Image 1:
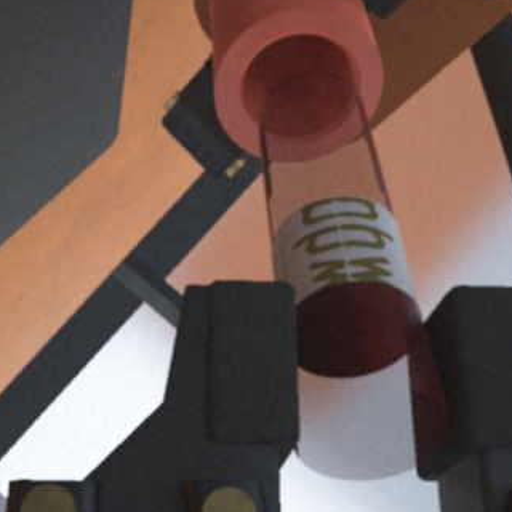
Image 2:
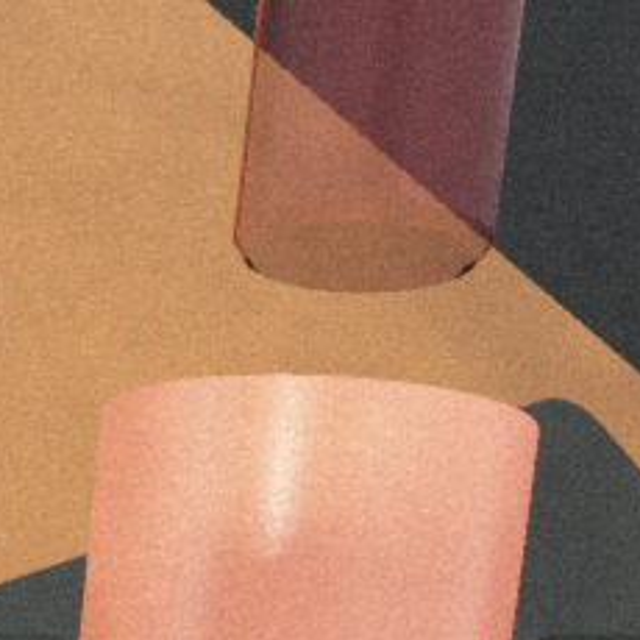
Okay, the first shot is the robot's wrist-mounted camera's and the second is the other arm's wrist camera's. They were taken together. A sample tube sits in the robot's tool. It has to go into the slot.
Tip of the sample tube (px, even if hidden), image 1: (310, 117)
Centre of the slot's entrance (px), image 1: (298, 91)
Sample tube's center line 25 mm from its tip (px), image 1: (332, 233)
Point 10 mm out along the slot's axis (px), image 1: (304, 129)
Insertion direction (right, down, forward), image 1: [0.00, -0.76, 0.65]
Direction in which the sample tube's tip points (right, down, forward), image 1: [0.00, -0.76, 0.65]
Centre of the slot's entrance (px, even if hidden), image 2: (313, 425)
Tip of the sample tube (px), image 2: (358, 260)
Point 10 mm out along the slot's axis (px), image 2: (333, 248)
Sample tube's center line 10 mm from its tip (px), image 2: (379, 80)
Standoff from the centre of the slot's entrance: 9.6 mm
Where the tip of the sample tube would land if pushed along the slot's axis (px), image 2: (338, 429)
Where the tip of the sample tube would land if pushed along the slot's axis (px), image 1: (303, 81)
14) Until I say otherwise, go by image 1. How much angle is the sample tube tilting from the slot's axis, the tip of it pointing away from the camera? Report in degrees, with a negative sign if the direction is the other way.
0
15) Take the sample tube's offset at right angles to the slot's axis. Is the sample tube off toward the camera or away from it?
toward
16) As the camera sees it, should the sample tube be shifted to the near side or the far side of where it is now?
the far side
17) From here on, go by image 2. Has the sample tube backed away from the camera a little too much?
Yes
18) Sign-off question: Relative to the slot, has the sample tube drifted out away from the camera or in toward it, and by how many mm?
Out away from the camera, 0.9 mm
